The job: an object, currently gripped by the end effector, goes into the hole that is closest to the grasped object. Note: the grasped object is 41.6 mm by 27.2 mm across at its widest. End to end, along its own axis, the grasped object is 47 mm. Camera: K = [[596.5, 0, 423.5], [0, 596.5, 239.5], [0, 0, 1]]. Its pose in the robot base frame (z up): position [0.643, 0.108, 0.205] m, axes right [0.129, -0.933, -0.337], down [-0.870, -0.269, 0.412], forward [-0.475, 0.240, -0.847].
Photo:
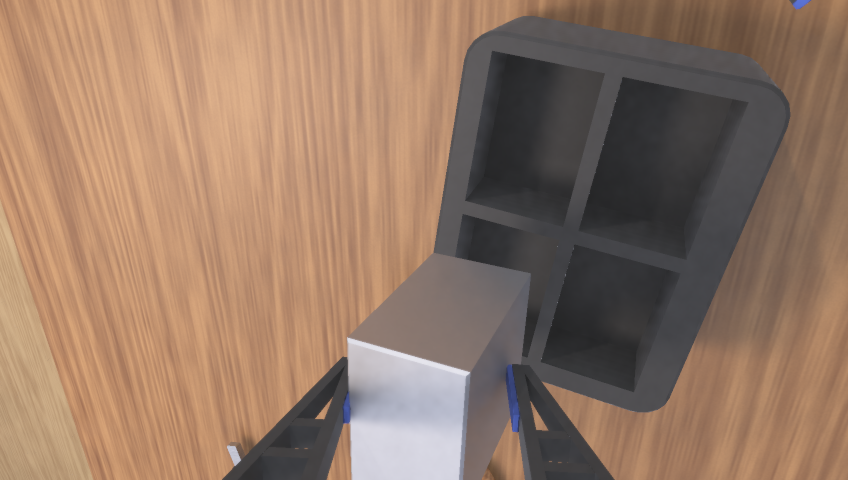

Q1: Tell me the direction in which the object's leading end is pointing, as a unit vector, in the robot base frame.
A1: [-0.03, -0.08, -1.00]
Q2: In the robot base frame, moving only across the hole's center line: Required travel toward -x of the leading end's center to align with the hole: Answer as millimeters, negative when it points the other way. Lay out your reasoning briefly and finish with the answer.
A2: Move to the right ≈ 0.0 mm, along [-0.19, -0.98, 0.00]
Move away from the viewer ≈ 1.5 mm, along [-0.98, 0.19, 0.00]
x: 0.0 × -0.19 + 1.5 × -0.98 = -1.5 mm
Final answer: 1.5
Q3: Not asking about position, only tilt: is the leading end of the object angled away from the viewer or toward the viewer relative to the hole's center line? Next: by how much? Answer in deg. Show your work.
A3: If it were straight, the object would be seen about 37° from end-on
It's seen about 36° from end-on
Its back end leans 37 - 36 = 1° toward the viewer, so its leading end points away from the viewer
Final answer: 1 degree away
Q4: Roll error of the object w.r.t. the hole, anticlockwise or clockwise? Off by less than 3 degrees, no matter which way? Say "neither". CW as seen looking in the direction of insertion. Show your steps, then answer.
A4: Across its leading end, its midline runs from (433, 317) to (521, 340)
Matched to the hole, that would run from (434, 313) to (520, 344)
So it's rolled about 7° anticlockwise
Final answer: Anticlockwise
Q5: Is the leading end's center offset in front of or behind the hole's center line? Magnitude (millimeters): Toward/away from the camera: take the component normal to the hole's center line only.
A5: 1.5 mm in front
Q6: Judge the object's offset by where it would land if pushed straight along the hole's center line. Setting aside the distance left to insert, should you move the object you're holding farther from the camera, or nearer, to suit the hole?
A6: Farther
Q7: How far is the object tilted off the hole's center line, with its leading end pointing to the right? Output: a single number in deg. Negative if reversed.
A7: 5
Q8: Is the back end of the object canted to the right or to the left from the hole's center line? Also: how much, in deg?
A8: 5 degrees left
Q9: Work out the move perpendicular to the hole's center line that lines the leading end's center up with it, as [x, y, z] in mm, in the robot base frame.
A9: [-1.4, 0.3, 0.0]
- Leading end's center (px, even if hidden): (476, 328)
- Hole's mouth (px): (496, 288)
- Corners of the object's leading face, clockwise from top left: (436, 254), (529, 274), (515, 399), (431, 375)
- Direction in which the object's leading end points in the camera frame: [0.40, -0.37, 0.84]
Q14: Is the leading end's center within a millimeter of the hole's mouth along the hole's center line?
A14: No
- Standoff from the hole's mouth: 25.7 mm
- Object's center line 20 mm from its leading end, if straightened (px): (455, 371)
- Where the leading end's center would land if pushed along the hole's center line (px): (497, 284)
